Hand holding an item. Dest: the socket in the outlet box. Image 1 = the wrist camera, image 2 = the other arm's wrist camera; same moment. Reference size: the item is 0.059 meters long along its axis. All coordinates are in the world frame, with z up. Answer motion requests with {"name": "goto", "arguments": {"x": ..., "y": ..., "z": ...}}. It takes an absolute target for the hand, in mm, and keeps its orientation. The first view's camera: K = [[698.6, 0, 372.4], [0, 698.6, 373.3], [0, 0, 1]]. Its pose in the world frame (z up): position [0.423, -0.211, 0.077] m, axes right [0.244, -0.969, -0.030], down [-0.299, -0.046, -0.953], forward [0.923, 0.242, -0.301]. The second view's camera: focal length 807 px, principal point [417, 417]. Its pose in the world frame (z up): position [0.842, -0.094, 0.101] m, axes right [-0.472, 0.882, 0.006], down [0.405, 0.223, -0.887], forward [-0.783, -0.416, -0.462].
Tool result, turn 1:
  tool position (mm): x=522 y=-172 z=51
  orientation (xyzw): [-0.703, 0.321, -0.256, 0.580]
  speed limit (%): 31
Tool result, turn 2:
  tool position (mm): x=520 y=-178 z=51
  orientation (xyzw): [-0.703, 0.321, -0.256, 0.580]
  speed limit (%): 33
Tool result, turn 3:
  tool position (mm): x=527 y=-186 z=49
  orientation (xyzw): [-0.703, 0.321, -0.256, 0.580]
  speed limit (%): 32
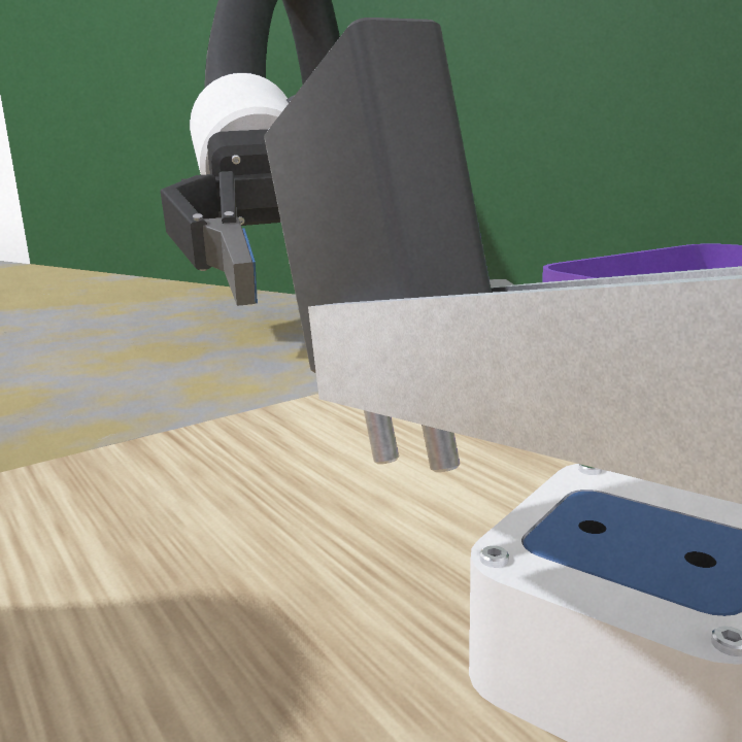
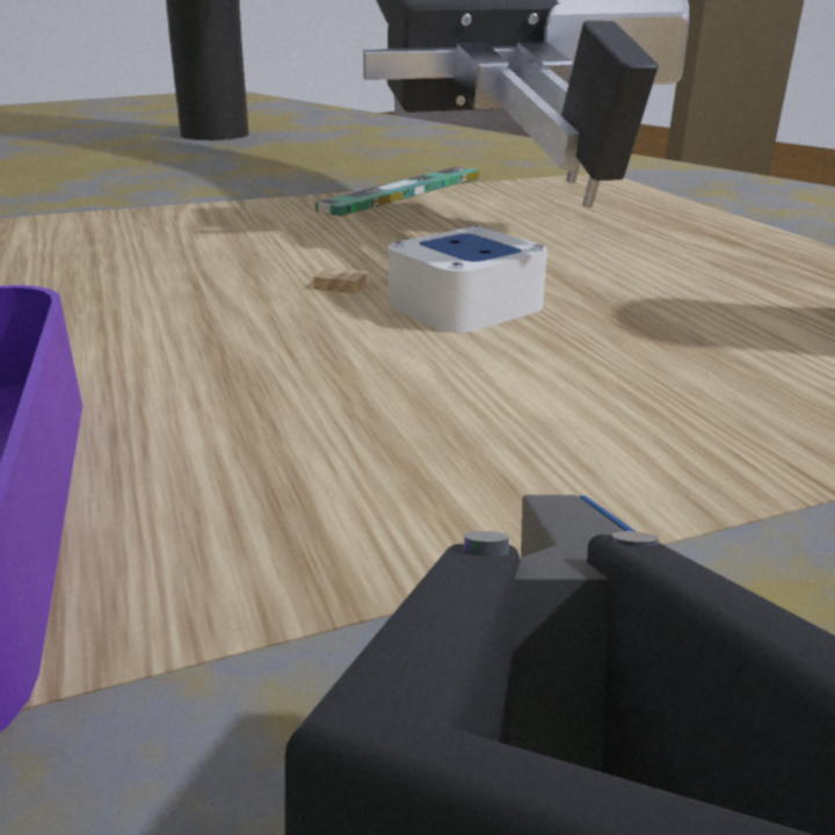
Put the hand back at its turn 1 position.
{"name": "goto", "arguments": {"x": 522, "y": -172, "z": 51}}
